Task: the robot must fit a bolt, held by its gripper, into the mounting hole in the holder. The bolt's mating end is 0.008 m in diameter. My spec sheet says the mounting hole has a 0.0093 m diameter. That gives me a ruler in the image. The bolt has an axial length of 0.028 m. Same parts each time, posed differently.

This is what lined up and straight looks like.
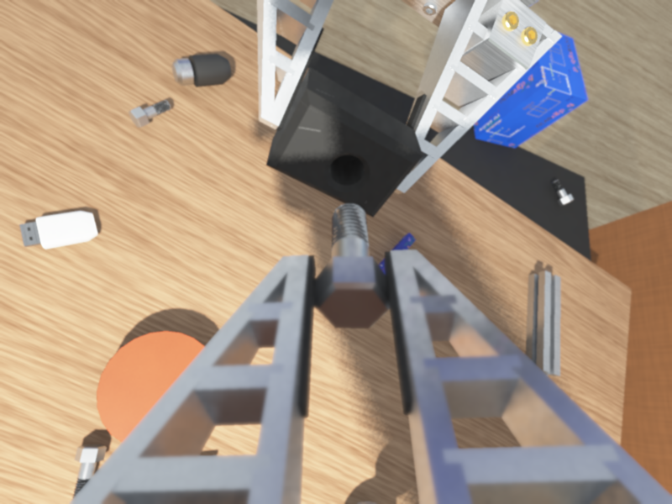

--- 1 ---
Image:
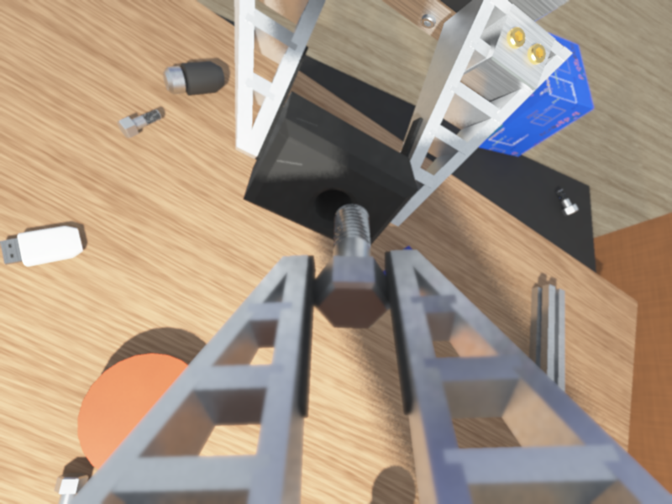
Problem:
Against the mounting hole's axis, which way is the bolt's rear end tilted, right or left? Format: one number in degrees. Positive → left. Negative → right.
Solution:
+1
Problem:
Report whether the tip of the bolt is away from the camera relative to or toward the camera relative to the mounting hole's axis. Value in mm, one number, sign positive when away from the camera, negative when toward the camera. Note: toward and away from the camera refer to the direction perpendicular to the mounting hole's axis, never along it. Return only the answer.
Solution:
-0.3
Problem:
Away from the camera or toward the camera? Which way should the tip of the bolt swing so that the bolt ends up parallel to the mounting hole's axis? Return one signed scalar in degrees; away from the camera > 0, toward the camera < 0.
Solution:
-1
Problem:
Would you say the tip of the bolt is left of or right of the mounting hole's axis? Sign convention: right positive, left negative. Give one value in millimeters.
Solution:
+4.3
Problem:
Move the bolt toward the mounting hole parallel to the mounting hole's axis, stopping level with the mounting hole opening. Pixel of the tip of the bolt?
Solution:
(351, 208)
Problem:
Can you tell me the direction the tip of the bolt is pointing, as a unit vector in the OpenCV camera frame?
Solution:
[0.03, -0.66, 0.75]

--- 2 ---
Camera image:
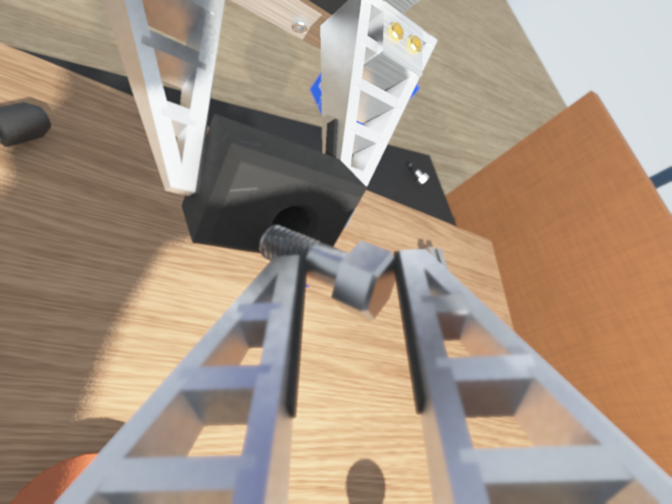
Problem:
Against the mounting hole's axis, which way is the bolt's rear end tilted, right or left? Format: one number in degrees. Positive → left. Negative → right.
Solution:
-31
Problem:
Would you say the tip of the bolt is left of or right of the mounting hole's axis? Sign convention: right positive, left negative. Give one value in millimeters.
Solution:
-5.9
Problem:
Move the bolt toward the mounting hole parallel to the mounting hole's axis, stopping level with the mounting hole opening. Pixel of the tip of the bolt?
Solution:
(267, 234)
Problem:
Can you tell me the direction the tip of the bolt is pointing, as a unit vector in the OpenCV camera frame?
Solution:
[-0.84, -0.33, 0.43]

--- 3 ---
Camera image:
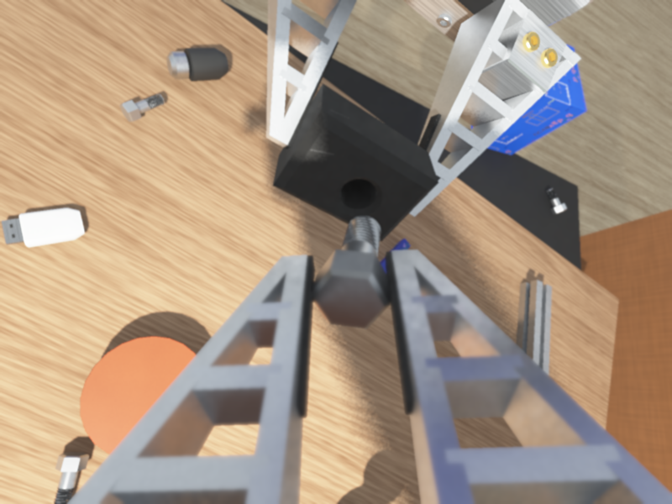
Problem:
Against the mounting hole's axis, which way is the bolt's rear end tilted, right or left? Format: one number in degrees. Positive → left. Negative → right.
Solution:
+8
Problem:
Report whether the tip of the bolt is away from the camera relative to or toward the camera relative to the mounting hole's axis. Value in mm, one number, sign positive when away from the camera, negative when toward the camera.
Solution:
+1.4
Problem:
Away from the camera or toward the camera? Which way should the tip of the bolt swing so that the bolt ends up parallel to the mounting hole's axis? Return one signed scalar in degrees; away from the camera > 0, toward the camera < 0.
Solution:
-13
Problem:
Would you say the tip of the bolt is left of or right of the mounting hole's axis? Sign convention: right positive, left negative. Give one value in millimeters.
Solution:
+0.7
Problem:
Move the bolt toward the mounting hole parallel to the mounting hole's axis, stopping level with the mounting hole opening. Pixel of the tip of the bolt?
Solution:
(361, 201)
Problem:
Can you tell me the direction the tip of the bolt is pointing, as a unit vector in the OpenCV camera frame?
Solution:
[0.16, -0.51, 0.85]

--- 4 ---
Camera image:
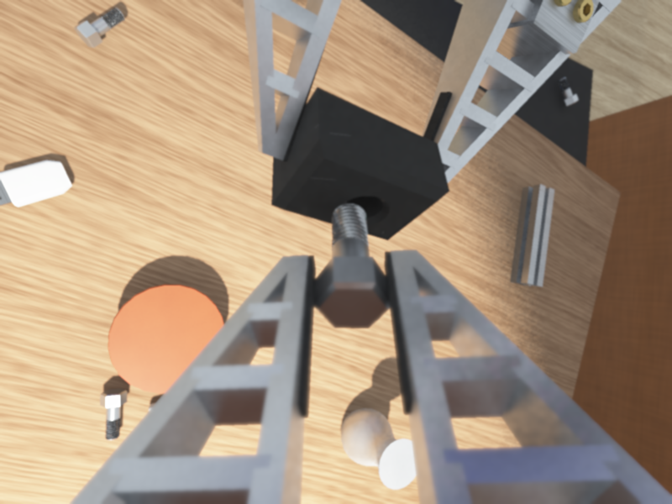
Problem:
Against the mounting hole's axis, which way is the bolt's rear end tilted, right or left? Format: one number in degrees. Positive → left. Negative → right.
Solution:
+1
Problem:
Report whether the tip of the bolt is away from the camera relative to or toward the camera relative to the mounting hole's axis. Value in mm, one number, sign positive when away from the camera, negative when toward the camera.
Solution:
-1.9
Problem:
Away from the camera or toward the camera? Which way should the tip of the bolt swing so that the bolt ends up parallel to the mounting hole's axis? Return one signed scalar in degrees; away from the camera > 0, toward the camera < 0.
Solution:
-18
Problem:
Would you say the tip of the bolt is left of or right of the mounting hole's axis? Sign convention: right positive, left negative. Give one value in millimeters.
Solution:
-3.6
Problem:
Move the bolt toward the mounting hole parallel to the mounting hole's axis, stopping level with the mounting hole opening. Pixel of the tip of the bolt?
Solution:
(348, 208)
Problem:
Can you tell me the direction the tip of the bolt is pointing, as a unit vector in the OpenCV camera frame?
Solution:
[0.00, -0.67, 0.74]

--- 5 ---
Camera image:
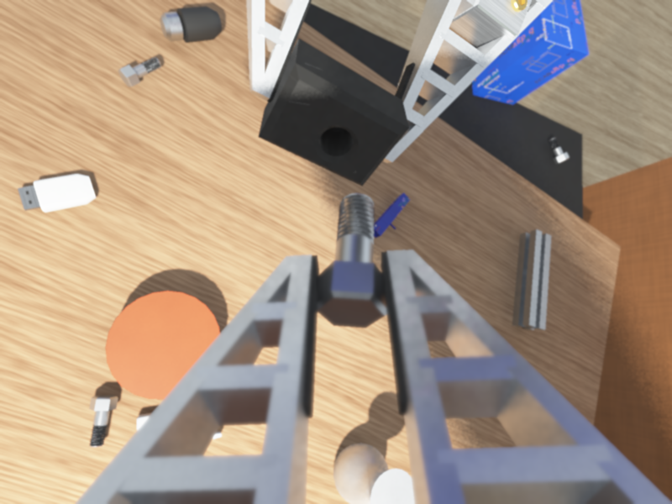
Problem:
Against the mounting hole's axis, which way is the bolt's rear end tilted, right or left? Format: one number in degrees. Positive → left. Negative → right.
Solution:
+5
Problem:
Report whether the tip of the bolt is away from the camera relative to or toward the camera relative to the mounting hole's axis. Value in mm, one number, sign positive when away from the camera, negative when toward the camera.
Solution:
-2.6
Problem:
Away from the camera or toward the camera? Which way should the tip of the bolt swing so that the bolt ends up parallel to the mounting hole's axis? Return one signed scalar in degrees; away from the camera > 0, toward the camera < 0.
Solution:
+4
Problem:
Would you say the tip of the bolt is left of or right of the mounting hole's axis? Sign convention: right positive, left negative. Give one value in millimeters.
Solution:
+4.6
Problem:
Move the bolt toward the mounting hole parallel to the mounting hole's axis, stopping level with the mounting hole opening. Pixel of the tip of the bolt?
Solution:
(352, 136)
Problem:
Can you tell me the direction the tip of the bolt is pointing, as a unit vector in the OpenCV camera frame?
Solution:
[0.08, -0.79, 0.60]

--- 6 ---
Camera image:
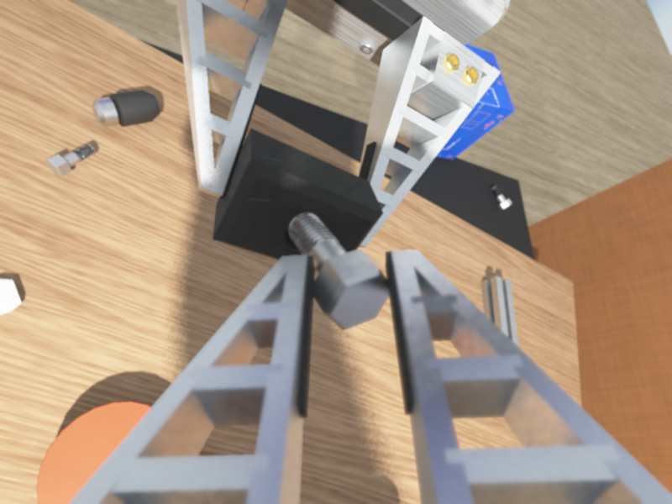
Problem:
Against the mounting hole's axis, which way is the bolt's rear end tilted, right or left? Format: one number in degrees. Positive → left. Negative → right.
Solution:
-17
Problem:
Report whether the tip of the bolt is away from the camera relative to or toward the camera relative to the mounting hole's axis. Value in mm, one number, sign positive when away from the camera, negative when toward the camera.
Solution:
-5.5
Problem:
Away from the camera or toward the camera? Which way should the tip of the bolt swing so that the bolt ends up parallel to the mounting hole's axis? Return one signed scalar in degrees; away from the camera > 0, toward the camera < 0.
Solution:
-2
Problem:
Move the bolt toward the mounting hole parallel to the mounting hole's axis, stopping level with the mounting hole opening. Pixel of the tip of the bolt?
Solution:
(302, 221)
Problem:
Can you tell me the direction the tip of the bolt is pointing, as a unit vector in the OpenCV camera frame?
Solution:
[-0.44, -0.54, 0.71]

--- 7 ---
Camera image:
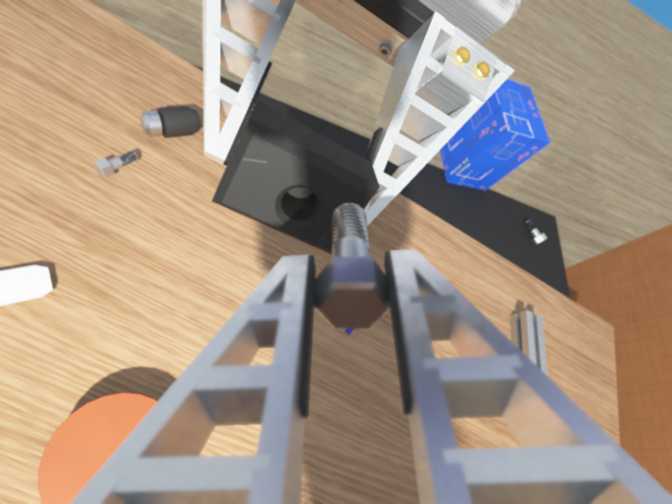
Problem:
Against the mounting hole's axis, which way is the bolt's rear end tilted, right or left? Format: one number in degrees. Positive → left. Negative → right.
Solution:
+3
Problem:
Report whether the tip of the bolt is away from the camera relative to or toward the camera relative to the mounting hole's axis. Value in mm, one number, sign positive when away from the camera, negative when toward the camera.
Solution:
-0.9
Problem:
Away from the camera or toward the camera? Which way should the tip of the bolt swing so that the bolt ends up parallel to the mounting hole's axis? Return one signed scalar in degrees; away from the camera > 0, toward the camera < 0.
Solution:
+7
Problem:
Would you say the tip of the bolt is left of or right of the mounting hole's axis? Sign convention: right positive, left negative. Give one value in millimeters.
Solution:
+11.6
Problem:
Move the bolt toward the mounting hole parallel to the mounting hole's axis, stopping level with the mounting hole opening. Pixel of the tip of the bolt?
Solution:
(346, 201)
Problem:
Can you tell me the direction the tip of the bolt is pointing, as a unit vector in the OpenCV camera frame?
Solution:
[0.00, -0.67, 0.74]
